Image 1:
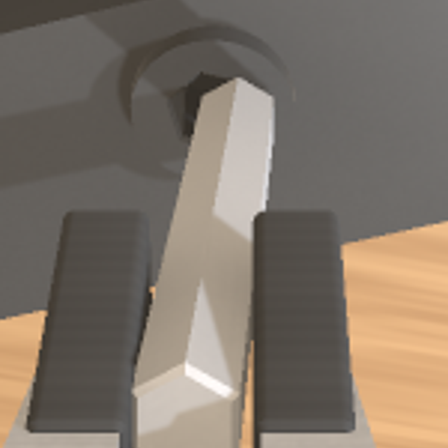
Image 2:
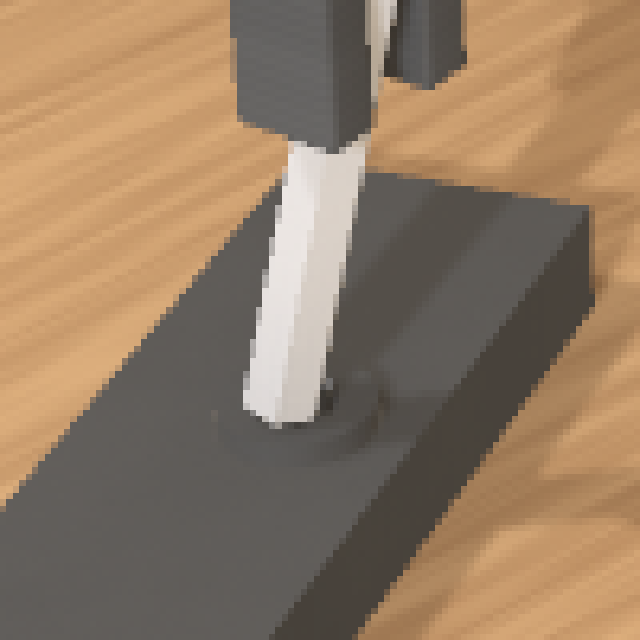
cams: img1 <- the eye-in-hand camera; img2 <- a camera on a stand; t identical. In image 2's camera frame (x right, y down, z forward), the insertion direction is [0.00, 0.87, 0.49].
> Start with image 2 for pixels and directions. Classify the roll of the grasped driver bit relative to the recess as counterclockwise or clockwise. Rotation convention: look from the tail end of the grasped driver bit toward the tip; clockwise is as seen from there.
clockwise

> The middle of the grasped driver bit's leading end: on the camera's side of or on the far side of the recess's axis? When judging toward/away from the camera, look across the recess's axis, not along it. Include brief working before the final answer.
Image 2: tip at [280, 404], recess at [295, 399]
Image 1: tip at [238, 114], recess at [212, 111]
Let g be the gap along the axis, d the offset away from image 2's camera, and s the offset to the right in image 2
s ≈ -1.8 mm
In image 2 it looks -0.4 mm out along the axis: 0.84 g + 0.54 d = -0.4
In image 1 it looks 3.1 mm across the axis (right is positive): -0.72 d - 0.69 s = 3.1
Solving: g = 1.2 mm, d = -2.6 mm
=> camera's side

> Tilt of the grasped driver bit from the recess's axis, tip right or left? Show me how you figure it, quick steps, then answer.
Tip at [280, 404]
30 mm back along its center line: [319, 199]
If it were straight, that would be at [264, 183]
The difference has a component of 53.2 px right
At about 8.8 px/mm, that's 53.2 / 8.8 = 6.0 mm
Its tail end leans asin(6.0 / 30) = 12° that way, so its tip points left
=> left

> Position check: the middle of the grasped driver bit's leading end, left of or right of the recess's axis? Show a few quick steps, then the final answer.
Tip at [280, 404], recess at [295, 399]
Gap along the axis ≈ 1.1 mm
Pushed straight in, it lands at [280, 411]
Its miss has a component of 15.4 px left
Scale that way ≈ 8.57 px/mm
Offset = 15.4 / 8.57 = 1.8 mm
=> left
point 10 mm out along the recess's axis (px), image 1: [210, 160]
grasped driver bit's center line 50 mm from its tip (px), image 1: [204, 311]
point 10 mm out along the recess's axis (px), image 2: [290, 326]
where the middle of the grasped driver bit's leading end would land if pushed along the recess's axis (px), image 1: [238, 109]

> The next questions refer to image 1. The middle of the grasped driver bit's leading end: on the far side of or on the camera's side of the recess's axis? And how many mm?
camera's side, 0.4 mm

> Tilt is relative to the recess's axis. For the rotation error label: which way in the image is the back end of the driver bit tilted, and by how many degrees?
Left, 3°
